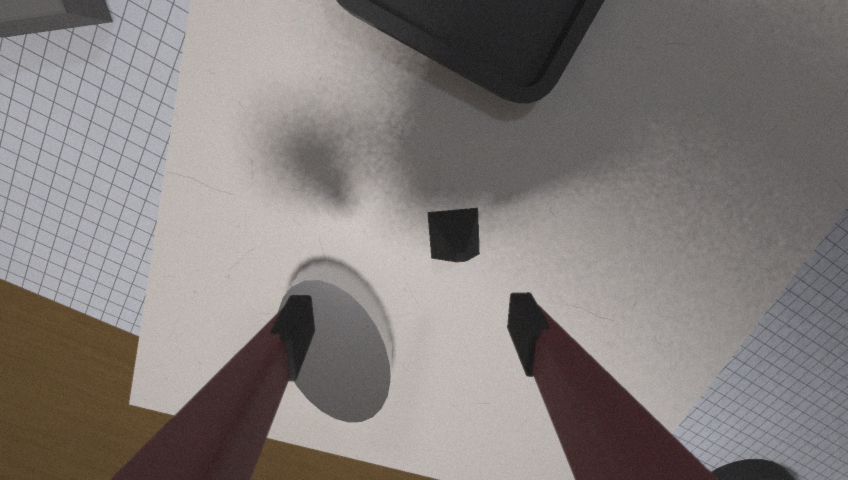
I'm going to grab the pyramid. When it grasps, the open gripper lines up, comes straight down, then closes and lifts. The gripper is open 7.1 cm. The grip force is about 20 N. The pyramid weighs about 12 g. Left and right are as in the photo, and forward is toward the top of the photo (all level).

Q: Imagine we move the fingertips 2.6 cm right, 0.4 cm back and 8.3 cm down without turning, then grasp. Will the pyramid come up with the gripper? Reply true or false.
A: true

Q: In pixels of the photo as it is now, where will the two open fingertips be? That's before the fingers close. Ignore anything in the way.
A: [394, 240] and [521, 239]

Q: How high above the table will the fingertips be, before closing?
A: 2.2 cm
